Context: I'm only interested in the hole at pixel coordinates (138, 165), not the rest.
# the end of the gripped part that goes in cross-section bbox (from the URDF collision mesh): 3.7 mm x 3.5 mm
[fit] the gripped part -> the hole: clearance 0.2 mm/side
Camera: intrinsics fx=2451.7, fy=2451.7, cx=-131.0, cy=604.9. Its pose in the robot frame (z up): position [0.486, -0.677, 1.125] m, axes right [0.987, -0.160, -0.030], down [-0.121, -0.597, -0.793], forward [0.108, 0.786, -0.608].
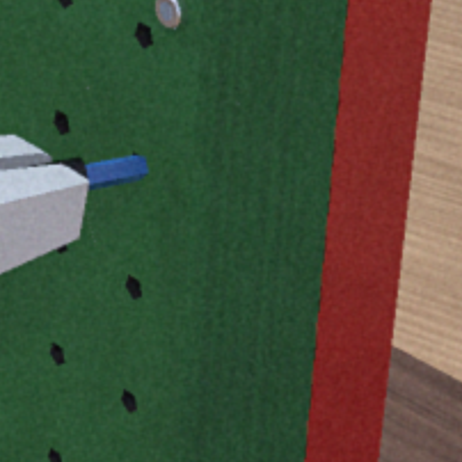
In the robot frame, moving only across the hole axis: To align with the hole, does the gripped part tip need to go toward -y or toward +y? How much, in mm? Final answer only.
5.2 mm +y

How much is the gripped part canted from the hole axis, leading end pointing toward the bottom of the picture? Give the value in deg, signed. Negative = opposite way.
7

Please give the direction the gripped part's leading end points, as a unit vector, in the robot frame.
[0.89, 0.43, -0.15]

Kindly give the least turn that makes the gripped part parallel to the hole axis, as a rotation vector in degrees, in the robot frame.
[4, -8, 0]

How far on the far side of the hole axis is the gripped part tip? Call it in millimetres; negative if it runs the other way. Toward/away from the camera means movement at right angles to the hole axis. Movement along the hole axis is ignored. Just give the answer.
-6.9

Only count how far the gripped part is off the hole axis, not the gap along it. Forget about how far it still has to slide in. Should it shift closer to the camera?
No

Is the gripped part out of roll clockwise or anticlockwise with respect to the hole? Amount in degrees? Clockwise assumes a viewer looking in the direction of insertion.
Can't tell exactly from this view: probably between 5° anticlockwise and 41° anticlockwise. A closer look or another angle would help.
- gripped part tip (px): (140, 166)
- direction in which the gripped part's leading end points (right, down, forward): [0.81, -0.24, 0.53]
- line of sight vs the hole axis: 54°

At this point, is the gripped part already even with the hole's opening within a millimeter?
no
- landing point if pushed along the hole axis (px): (165, 157)
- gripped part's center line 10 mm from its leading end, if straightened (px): (86, 187)
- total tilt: 9°
